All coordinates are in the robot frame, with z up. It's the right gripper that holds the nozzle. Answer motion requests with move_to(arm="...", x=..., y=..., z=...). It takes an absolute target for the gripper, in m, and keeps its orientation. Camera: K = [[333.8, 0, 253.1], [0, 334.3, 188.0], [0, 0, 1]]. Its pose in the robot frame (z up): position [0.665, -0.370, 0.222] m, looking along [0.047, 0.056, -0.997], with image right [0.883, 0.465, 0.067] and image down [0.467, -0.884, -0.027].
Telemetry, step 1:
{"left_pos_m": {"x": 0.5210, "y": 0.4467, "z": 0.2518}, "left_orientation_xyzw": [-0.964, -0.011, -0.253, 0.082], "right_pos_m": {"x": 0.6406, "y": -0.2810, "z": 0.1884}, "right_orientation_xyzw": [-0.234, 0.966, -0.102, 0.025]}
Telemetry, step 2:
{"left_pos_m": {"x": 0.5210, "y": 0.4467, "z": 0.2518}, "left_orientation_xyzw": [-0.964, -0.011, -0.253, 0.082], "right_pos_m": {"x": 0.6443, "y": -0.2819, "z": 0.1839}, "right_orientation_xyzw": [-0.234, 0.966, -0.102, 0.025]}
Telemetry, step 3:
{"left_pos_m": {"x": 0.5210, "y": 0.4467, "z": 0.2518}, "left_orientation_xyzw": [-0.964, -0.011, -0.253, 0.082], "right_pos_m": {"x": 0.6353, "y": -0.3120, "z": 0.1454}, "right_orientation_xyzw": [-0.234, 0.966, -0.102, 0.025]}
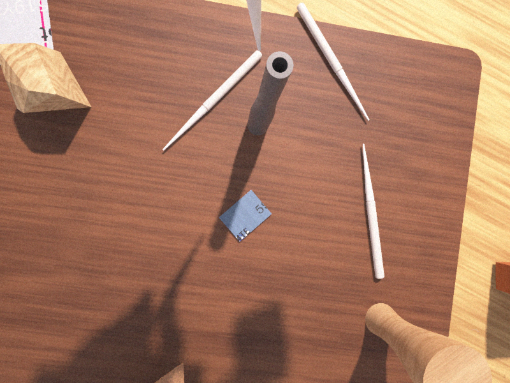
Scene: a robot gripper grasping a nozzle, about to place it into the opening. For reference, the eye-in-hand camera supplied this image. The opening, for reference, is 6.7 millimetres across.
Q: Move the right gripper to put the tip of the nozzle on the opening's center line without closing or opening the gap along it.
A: move_to(arm="right", x=0.6459, y=-0.3133, z=0.1454)
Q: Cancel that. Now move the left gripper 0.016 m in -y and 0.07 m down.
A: move_to(arm="left", x=0.5210, y=0.4307, z=0.1818)
